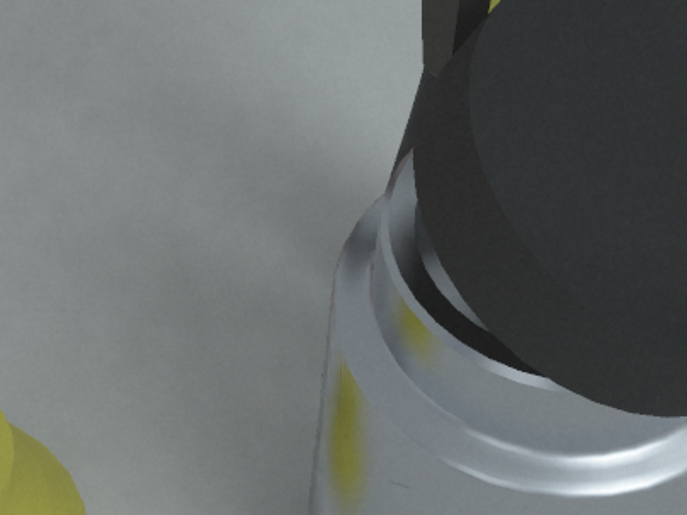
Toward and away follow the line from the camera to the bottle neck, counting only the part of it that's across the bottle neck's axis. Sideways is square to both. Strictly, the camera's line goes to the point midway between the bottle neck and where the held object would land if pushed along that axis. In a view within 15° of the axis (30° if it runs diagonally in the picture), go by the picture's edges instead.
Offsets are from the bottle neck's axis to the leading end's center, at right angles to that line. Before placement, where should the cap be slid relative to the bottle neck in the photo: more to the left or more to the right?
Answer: It should be slid more to the left.
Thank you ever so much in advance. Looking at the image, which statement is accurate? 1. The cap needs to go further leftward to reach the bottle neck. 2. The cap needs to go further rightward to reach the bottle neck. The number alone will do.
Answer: 1
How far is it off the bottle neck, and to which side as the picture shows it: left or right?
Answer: 4.6 mm to the right
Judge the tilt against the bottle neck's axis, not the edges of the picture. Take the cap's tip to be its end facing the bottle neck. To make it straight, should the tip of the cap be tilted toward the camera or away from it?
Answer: The tip should be tilted 2.9° toward the camera.
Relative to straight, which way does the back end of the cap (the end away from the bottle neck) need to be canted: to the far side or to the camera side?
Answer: Far side
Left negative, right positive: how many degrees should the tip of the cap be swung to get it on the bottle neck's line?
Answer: 20.9°
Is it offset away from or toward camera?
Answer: Toward
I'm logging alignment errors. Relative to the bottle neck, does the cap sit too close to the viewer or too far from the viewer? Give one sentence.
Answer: It sits too close to the viewer.
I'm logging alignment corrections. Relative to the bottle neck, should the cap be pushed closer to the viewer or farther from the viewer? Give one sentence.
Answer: It should be pushed farther from the viewer.
